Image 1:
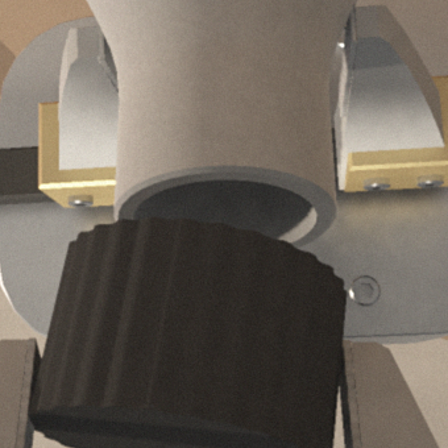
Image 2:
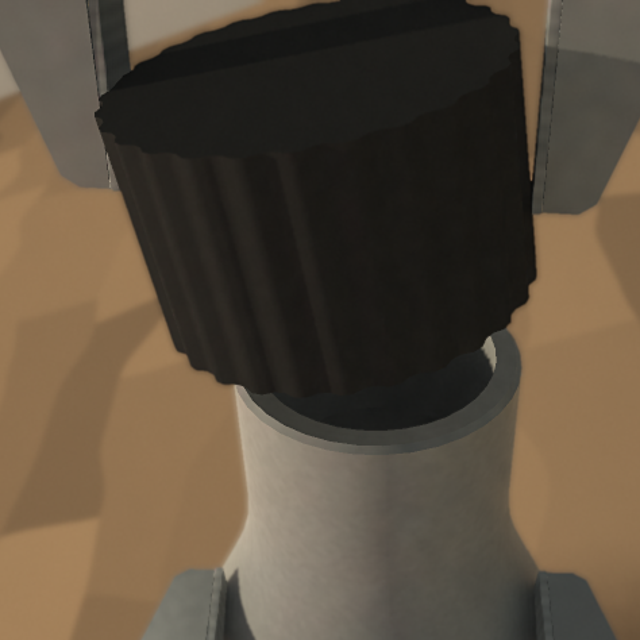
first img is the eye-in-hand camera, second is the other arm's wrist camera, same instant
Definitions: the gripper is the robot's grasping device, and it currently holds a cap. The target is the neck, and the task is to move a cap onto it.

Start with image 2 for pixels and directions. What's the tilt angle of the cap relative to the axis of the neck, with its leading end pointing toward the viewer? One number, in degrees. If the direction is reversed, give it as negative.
2
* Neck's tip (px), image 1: [224, 220]
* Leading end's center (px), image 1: [205, 278]
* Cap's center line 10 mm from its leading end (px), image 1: [187, 387]
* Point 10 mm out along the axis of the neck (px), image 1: [225, 323]
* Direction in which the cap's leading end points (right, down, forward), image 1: [0.15, -0.88, 0.45]
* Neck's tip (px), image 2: [377, 352]
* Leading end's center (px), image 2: [350, 281]
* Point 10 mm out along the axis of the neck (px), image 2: [375, 230]
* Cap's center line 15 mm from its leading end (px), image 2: [306, 67]
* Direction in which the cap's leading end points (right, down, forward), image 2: [0.16, 0.80, 0.58]
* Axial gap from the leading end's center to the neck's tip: 5.8 mm
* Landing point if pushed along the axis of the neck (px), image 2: [352, 349]
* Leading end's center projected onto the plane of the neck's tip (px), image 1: [205, 219]
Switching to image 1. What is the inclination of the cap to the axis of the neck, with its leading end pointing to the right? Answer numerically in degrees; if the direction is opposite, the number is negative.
9
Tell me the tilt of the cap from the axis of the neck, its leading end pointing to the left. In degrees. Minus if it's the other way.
-9
